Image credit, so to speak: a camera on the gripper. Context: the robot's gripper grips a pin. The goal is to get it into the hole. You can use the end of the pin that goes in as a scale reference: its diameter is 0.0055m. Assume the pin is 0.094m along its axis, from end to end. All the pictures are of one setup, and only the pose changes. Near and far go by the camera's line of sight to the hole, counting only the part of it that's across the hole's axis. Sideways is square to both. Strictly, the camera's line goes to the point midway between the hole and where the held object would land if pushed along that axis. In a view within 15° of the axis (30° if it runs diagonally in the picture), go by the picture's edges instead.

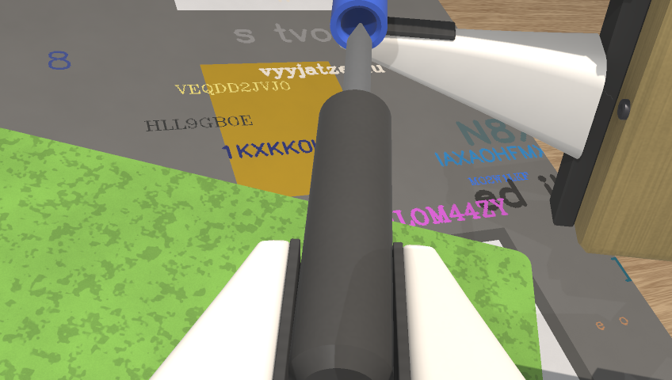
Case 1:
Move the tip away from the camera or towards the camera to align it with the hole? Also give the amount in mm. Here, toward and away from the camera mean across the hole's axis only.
0.9 mm away
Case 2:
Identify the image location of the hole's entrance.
(358, 26)
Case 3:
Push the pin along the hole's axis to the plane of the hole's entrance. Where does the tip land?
(360, 23)

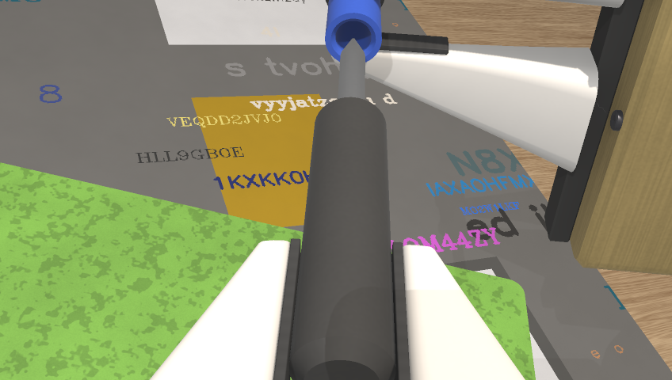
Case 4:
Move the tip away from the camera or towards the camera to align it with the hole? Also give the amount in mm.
0.0 mm
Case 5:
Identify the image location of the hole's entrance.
(353, 39)
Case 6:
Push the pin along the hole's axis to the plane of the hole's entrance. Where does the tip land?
(353, 39)

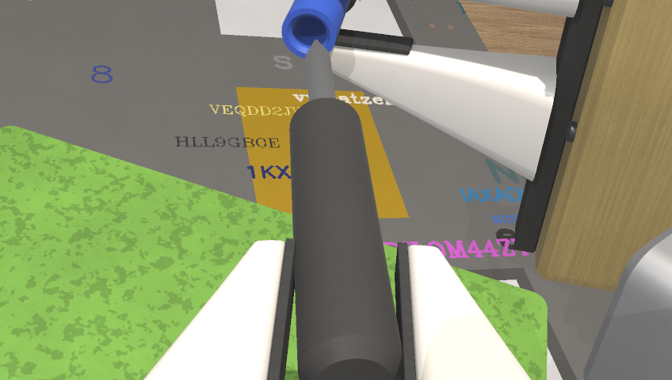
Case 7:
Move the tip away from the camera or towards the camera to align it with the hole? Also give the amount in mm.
1.6 mm away
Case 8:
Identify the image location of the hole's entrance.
(308, 34)
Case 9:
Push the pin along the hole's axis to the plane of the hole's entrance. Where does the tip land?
(319, 32)

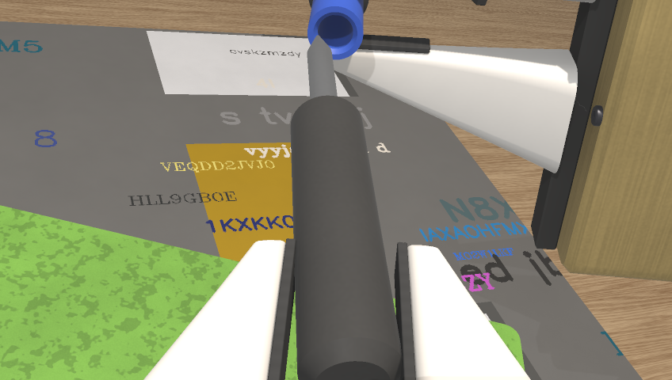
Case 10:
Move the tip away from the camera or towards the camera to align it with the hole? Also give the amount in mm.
0.2 mm away
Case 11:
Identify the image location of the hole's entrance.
(335, 33)
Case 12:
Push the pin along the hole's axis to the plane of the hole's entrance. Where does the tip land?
(318, 30)

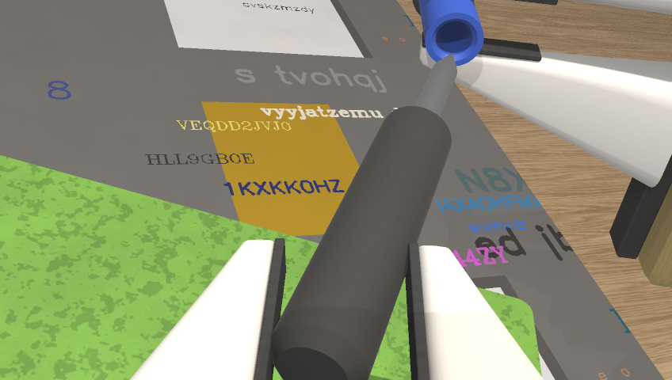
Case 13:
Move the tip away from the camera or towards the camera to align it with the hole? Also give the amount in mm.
3.3 mm towards
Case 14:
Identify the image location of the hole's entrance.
(454, 40)
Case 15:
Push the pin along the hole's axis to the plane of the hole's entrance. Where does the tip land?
(451, 54)

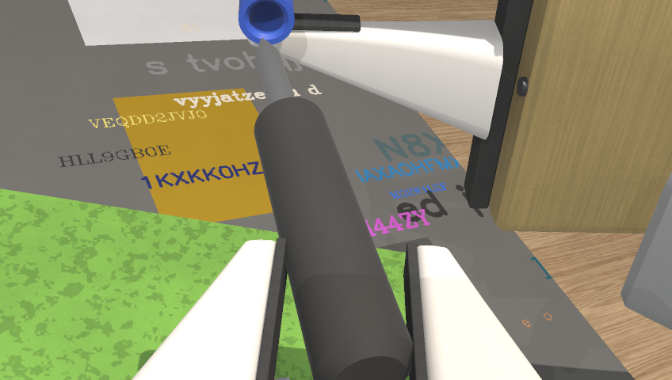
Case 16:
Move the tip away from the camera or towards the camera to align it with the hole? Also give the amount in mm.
1.4 mm towards
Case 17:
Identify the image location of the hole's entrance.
(266, 19)
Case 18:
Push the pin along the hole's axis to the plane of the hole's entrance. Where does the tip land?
(262, 25)
